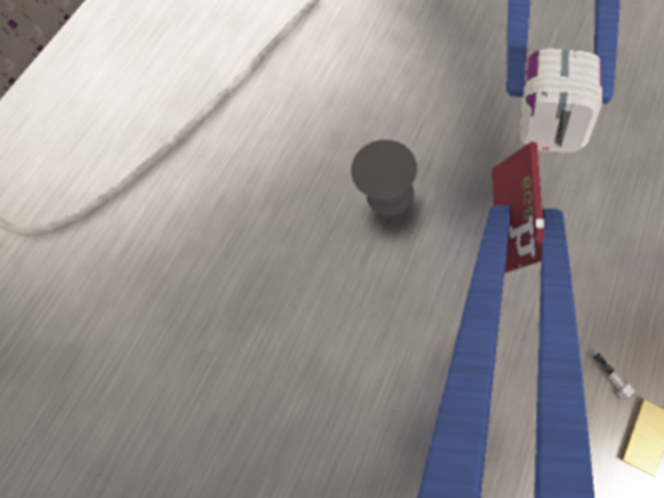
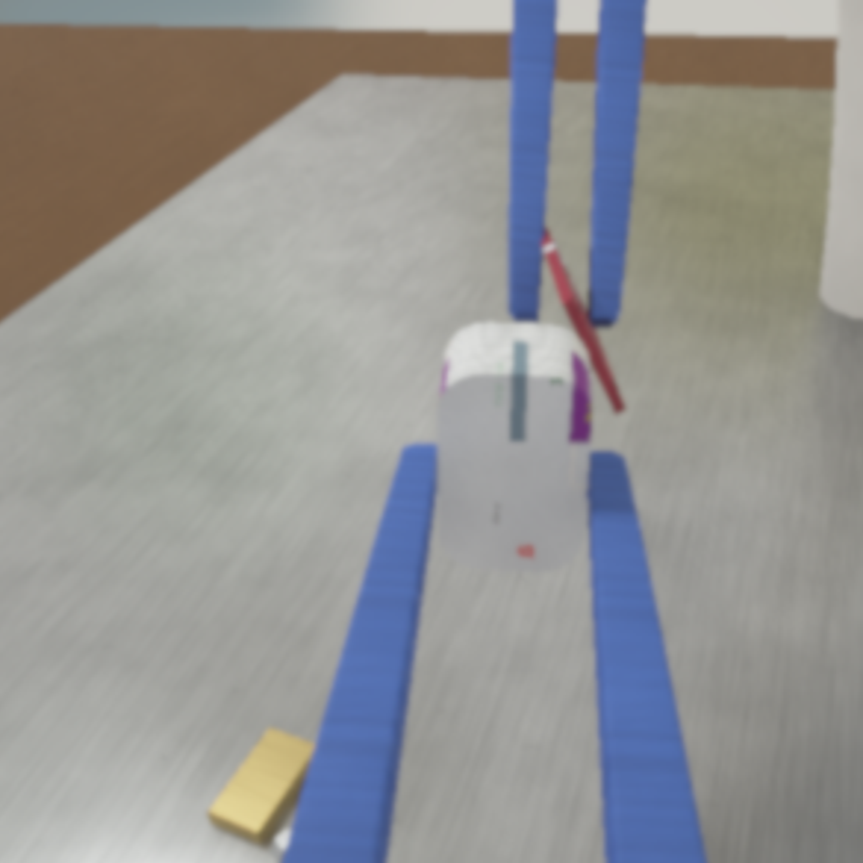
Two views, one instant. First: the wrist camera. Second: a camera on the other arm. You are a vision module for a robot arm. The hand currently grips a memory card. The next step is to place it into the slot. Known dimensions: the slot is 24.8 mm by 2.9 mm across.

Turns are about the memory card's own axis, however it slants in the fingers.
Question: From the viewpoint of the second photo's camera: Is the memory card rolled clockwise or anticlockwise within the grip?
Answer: anticlockwise
